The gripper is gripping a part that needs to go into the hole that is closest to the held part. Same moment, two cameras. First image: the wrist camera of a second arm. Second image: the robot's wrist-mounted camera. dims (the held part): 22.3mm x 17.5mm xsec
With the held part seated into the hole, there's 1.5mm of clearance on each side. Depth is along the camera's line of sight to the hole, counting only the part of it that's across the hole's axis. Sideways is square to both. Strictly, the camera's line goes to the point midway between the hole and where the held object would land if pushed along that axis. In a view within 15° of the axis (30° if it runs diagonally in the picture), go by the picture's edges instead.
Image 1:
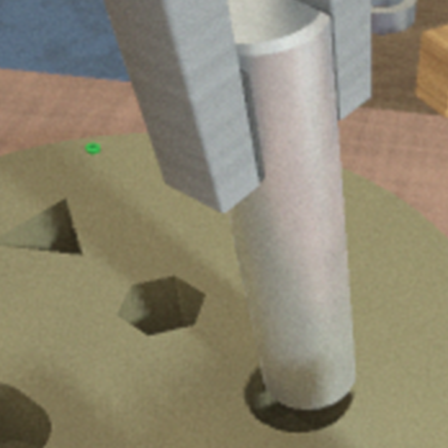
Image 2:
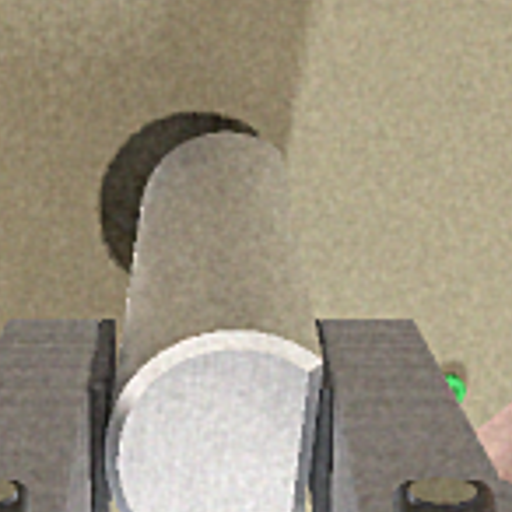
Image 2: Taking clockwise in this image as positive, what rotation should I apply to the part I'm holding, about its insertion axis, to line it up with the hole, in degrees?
-6°

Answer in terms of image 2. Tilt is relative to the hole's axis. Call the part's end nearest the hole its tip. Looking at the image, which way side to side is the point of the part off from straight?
Right

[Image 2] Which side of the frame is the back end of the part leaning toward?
Left

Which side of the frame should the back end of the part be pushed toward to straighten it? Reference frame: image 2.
Right

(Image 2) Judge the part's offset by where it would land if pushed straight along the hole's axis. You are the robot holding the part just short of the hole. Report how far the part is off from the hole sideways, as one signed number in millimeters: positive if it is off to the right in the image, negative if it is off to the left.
+3.5 mm

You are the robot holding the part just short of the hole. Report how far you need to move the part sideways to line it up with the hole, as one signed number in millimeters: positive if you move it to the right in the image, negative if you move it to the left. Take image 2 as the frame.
-3.5 mm

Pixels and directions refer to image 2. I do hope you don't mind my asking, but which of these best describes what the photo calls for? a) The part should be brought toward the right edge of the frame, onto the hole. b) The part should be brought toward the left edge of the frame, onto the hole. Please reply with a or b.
b

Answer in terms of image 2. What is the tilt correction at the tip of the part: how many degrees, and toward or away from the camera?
3° toward the camera

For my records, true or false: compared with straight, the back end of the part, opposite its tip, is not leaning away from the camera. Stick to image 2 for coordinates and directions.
True

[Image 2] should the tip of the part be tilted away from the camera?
no

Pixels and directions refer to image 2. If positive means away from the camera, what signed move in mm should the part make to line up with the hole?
-1.6 mm

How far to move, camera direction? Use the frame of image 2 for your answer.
1.6 mm toward the camera.

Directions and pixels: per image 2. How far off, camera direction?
1.6 mm too far from the camera.
